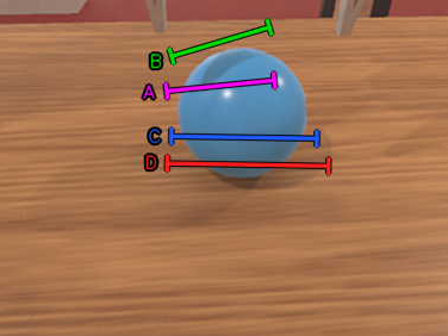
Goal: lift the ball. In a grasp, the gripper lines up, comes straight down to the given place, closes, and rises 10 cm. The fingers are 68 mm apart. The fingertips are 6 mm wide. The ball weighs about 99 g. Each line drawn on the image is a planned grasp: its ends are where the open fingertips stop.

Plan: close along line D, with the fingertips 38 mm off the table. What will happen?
The fingers miss it, and close on air.
